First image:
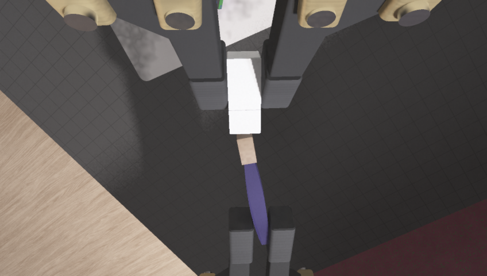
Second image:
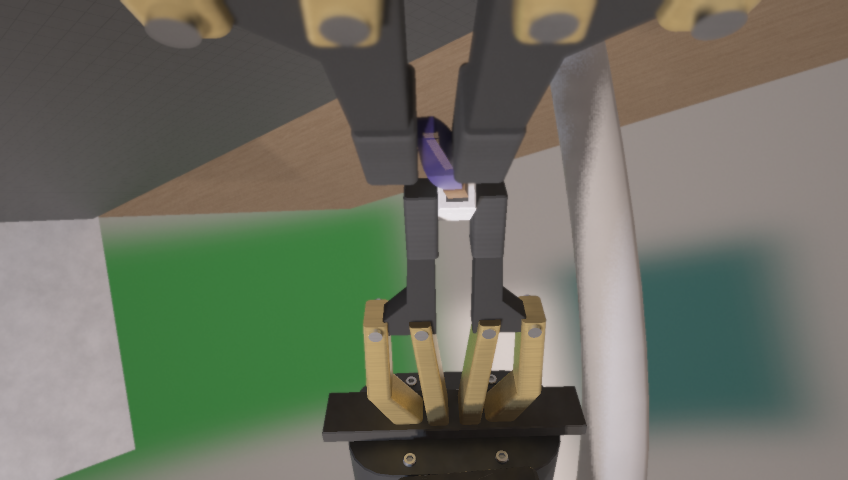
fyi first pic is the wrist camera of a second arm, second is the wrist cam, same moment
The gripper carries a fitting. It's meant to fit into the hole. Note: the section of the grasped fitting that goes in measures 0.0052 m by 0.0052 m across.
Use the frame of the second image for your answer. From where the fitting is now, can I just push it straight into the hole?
Not yet. Tilt the fitting's tail end 8.9° right, pivoting on its tip. Then guide it straight in.
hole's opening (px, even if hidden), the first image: (244, 127)
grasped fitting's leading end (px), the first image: (244, 134)
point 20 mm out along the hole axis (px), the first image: (245, 177)
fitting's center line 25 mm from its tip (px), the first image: (255, 192)
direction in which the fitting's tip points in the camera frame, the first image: [-0.16, -0.87, -0.47]
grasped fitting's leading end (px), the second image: (458, 188)
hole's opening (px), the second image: (457, 190)
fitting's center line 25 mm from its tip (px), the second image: (445, 165)
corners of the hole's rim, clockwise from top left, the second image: (445, 179), (467, 179), (468, 201), (446, 202)
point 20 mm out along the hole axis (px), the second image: (461, 174)
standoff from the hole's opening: 2.7 mm
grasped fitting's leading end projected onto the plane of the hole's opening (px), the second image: (457, 189)
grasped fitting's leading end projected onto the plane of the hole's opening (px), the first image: (244, 127)
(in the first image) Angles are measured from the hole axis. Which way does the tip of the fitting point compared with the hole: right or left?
Left
